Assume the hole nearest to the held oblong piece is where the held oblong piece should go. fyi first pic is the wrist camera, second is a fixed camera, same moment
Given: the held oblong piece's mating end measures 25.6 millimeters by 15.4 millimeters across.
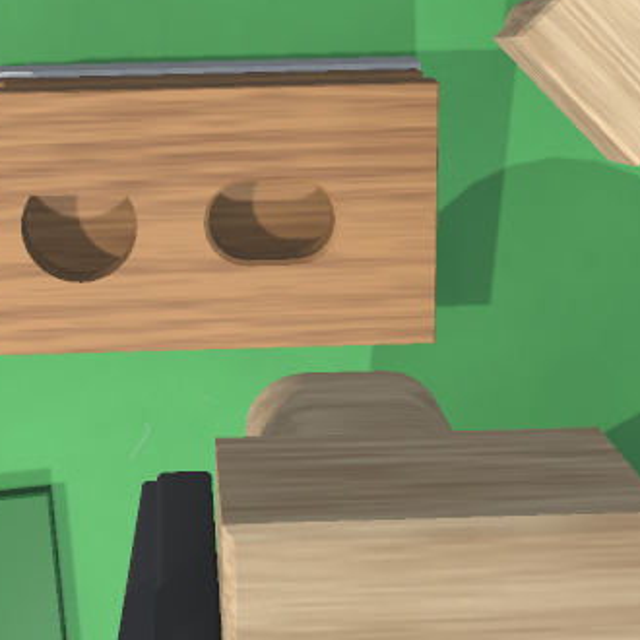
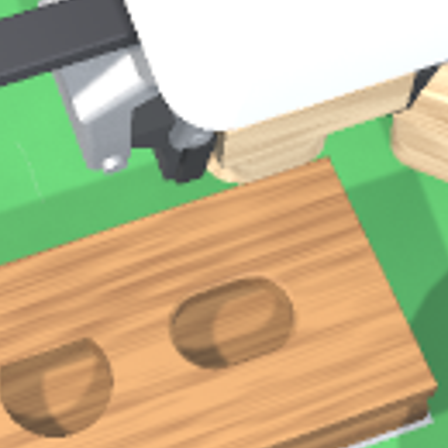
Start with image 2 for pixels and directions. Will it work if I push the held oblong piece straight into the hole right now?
Yes. It's lined up and straight, so guide it straight in.
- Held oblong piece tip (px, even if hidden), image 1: [342, 424]
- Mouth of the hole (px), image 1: [272, 222]
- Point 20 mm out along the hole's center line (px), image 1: [283, 253]
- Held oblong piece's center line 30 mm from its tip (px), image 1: [396, 582]
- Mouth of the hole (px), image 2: [233, 319]
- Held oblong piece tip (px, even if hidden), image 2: [262, 140]
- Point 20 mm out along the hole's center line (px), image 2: [239, 282]
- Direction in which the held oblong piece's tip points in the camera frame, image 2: [0.00, 0.59, 0.81]
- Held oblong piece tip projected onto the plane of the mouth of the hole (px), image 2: [233, 319]
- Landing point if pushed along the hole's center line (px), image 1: [272, 221]
